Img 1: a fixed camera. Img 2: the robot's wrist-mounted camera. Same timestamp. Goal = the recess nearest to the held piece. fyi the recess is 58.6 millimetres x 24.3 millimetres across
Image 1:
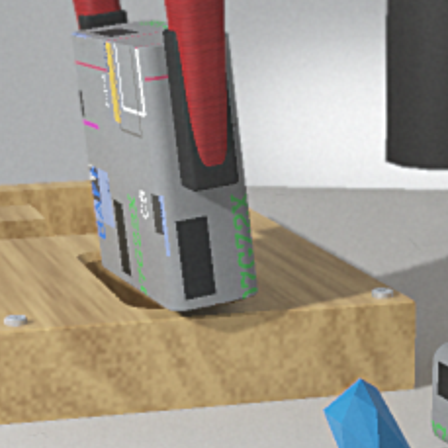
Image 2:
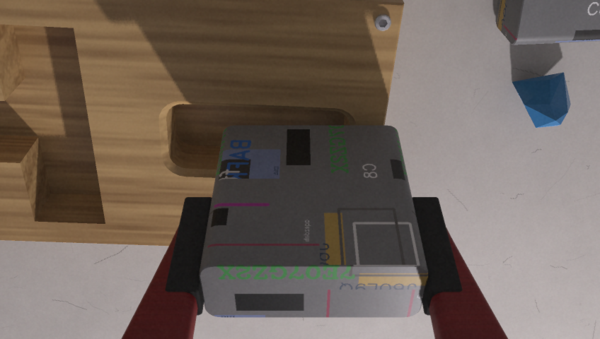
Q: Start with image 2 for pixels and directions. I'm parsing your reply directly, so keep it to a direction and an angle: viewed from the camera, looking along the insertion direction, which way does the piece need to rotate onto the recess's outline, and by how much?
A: clockwise 3°

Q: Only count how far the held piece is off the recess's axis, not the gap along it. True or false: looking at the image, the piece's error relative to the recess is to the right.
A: True

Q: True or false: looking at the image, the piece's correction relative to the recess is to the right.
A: False

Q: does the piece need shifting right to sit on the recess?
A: no

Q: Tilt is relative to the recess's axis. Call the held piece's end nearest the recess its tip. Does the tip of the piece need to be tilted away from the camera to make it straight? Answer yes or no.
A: yes

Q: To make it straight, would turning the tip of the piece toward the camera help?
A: No
